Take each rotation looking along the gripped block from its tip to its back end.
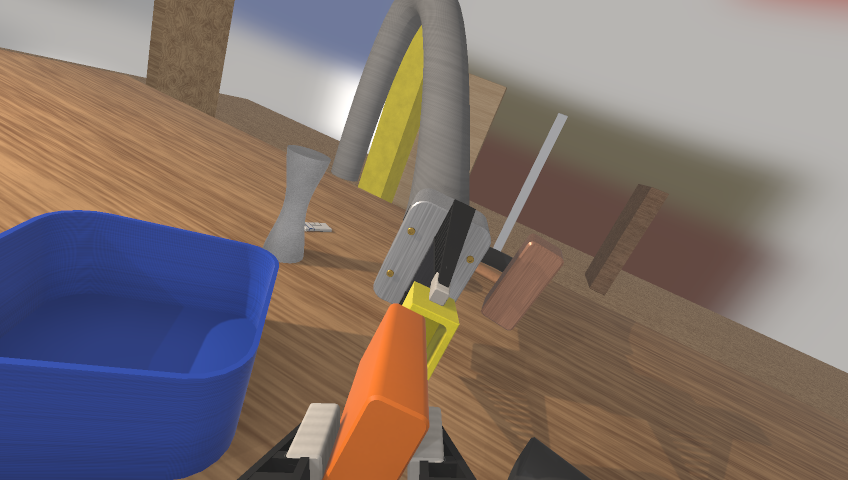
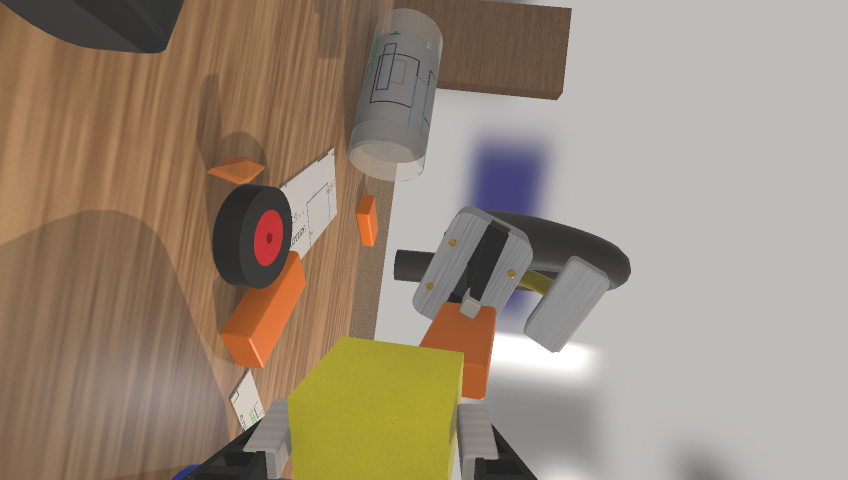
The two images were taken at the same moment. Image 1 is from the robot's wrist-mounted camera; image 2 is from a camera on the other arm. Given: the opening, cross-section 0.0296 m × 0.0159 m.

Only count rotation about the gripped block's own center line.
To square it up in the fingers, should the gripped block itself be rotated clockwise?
Yes
